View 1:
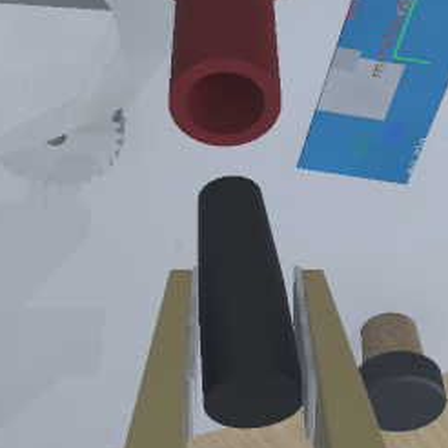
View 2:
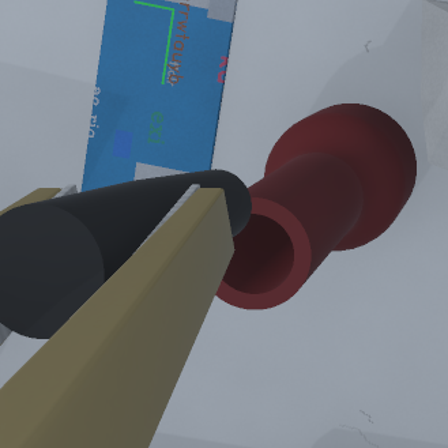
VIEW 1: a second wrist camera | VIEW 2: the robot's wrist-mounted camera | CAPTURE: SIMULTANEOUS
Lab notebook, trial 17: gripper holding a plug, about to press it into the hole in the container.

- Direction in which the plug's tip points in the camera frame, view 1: [-0.09, -0.60, 0.80]
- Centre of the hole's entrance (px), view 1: (225, 103)
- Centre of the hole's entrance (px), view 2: (252, 254)
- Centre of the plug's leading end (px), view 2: (217, 204)
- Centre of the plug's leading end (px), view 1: (229, 197)
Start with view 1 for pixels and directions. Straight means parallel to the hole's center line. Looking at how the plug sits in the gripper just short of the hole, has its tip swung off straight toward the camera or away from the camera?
Its tip has swung 4° toward the camera.
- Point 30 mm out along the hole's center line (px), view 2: (178, 319)
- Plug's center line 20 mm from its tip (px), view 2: (147, 231)
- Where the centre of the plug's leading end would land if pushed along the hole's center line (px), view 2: (244, 187)
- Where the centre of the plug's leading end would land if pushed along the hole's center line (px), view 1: (229, 153)
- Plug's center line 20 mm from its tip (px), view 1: (240, 286)
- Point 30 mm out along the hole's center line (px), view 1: (225, 218)
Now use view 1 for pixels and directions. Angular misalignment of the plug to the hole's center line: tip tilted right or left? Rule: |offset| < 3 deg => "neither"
Left
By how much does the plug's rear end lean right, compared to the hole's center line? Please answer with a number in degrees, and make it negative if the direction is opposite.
5
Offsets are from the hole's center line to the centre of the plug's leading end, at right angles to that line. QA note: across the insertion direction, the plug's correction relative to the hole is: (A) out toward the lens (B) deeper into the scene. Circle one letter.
A
